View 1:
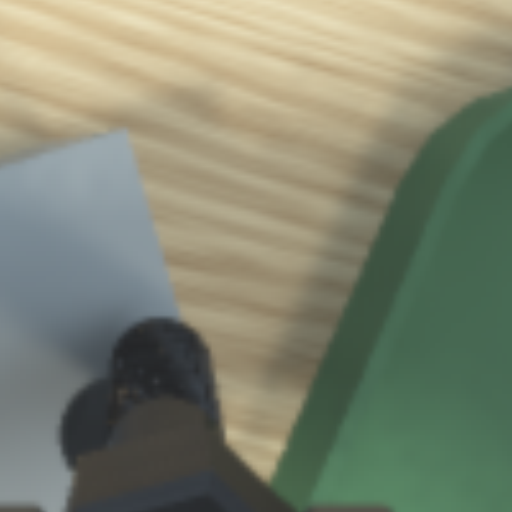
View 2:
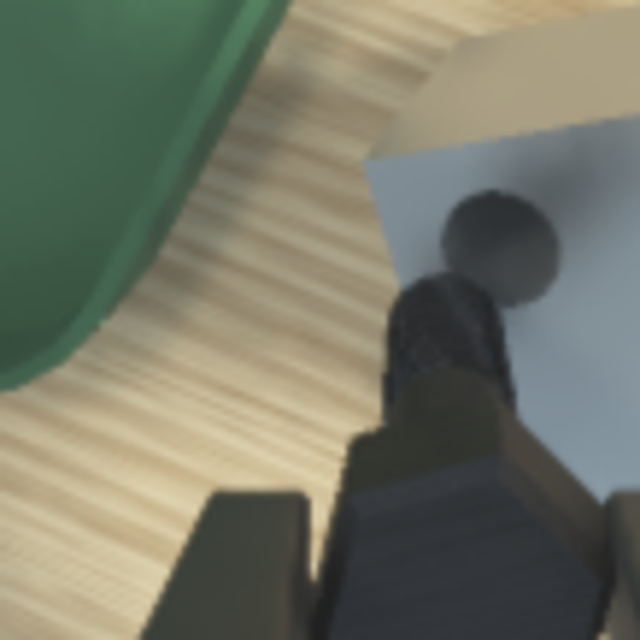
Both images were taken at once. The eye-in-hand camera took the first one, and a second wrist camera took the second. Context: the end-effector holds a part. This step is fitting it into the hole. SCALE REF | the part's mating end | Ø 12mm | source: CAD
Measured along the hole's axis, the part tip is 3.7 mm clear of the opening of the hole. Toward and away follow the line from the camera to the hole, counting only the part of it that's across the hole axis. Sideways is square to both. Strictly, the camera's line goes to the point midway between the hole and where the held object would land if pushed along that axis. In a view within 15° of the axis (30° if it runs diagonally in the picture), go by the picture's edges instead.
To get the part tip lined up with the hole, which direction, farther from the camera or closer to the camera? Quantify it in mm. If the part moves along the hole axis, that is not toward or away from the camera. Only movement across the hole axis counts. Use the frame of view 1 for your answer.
closer, 1.5 mm
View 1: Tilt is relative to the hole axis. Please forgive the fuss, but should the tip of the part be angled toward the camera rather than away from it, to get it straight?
Yes
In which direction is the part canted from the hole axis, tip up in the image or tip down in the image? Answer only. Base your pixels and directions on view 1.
up
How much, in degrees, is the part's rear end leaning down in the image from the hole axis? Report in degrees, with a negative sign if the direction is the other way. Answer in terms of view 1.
+18
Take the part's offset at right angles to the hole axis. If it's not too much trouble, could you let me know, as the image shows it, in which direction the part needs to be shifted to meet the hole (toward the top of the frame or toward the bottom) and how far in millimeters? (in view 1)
Toward the bottom of the frame, 8.9 mm
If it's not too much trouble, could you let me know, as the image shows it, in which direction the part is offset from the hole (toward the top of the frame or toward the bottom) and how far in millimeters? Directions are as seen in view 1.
Toward the top of the frame, 8.9 mm
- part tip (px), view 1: (160, 365)
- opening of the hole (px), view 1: (111, 433)
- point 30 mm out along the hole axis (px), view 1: (201, 479)
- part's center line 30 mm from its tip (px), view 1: (167, 469)
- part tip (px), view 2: (444, 330)
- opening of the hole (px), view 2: (500, 249)
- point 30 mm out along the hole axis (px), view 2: (411, 414)
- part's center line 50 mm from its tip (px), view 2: (459, 564)
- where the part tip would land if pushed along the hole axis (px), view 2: (454, 311)
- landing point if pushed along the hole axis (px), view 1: (150, 362)
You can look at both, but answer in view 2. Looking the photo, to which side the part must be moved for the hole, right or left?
Right
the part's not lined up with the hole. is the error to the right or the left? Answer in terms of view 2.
to the left
